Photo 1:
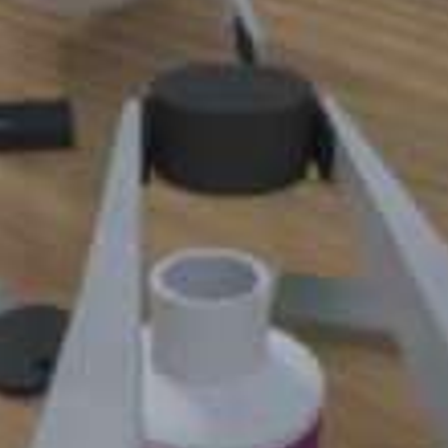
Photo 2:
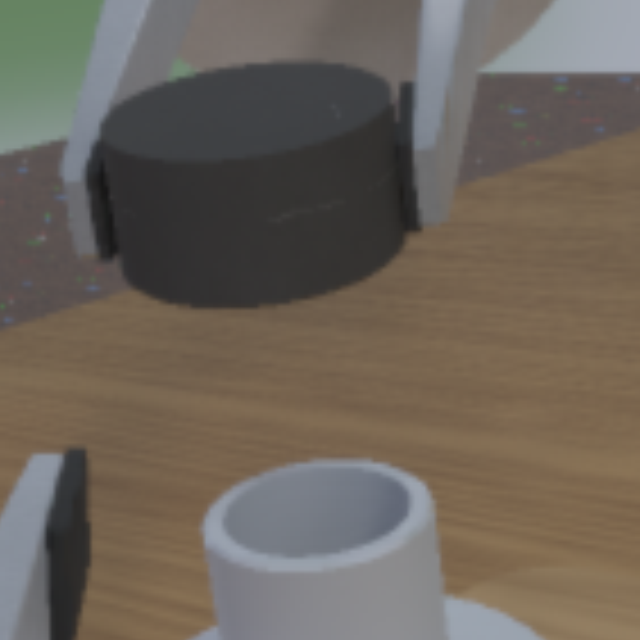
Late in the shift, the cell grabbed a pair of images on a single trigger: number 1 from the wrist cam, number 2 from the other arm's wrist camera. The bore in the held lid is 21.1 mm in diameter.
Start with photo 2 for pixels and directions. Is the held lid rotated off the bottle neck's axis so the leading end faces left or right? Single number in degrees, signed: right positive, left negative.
0
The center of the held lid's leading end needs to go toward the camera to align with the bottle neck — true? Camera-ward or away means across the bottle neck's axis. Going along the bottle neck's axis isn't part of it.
Yes
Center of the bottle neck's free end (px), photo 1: (210,276)
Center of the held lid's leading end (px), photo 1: (230,165)
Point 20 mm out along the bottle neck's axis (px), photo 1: (213,166)
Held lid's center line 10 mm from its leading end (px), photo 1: (231,104)
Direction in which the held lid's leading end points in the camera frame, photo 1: [0.02, 0.95, 0.30]
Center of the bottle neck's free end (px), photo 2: (316,510)
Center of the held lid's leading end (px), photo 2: (264,252)
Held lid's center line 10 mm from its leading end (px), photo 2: (249,142)
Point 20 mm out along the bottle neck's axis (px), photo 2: (288,301)
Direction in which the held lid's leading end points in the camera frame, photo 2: [0.13, 0.90, 0.42]
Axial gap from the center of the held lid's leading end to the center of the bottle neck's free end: 22 mm
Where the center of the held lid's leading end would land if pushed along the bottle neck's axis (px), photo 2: (296,482)
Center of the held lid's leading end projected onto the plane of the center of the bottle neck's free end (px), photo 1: (226,292)
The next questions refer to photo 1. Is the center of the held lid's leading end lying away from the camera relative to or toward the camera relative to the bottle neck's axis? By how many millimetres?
5 mm toward
